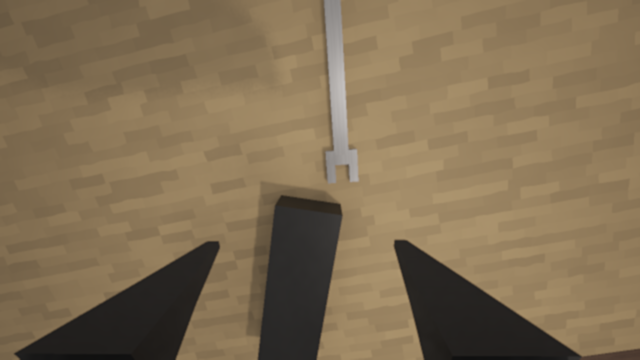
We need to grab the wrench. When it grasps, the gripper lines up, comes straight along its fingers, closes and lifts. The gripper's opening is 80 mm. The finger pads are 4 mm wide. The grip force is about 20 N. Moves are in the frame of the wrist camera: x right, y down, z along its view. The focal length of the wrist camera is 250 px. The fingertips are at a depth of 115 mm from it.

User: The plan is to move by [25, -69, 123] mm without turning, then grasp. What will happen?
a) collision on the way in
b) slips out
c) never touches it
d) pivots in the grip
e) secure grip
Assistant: e

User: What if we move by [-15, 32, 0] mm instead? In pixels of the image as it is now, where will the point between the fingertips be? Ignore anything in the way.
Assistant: [272, 313]

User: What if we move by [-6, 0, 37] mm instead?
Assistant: [298, 227]

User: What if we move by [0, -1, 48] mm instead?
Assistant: [310, 223]

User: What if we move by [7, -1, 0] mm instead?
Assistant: [320, 241]

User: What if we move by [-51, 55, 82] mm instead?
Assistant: [246, 287]
